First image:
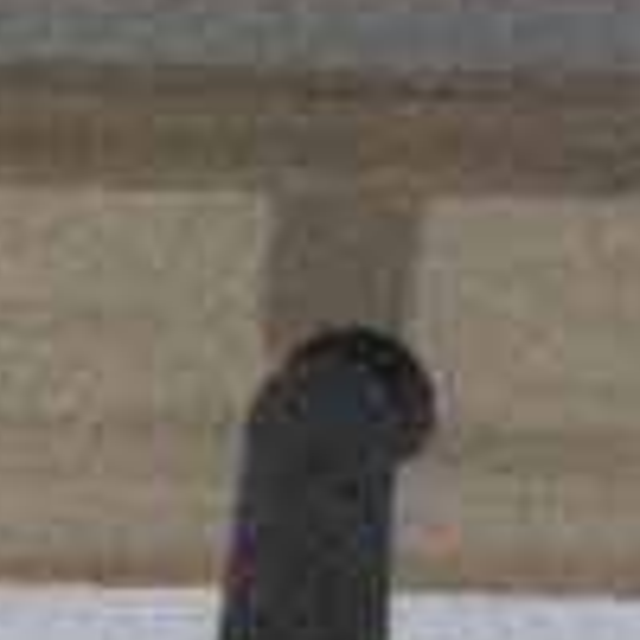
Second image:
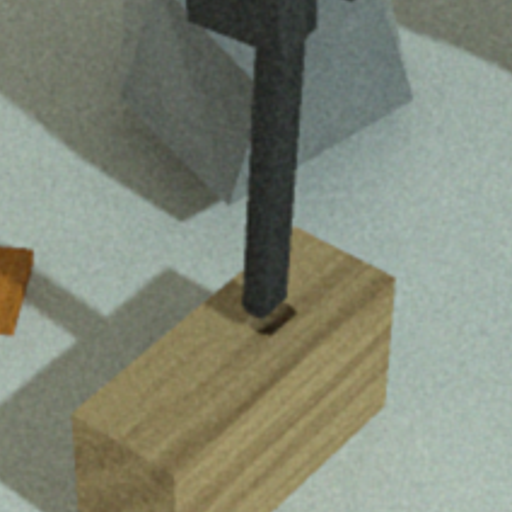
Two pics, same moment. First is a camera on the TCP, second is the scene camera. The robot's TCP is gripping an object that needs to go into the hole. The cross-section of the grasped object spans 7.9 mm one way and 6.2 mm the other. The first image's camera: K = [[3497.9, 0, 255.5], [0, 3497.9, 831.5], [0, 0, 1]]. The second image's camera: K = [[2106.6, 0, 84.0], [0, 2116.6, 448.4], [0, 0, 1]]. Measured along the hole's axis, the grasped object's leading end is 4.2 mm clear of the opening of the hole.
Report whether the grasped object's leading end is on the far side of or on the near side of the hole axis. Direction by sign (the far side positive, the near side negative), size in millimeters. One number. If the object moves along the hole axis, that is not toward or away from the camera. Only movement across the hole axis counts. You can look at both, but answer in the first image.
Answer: -0.4
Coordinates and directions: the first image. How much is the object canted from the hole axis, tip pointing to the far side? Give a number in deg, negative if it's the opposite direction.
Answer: -3
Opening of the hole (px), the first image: [352, 408]
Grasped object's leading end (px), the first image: [322, 425]
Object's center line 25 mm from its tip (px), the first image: [305, 617]
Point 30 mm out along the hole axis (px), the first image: [353, 604]
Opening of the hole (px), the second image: [271, 317]
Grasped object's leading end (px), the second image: [264, 303]
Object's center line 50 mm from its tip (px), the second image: [279, 71]
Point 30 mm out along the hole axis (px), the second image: [275, 180]
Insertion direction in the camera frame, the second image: [0.04, 0.69, 0.72]
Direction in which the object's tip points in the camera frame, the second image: [0.02, 0.65, 0.76]
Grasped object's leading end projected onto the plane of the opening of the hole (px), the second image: [264, 321]
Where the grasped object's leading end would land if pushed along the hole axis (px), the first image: [323, 401]
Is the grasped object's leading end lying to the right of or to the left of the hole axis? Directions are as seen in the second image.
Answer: Left
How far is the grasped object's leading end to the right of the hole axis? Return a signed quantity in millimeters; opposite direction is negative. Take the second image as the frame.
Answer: -1.2
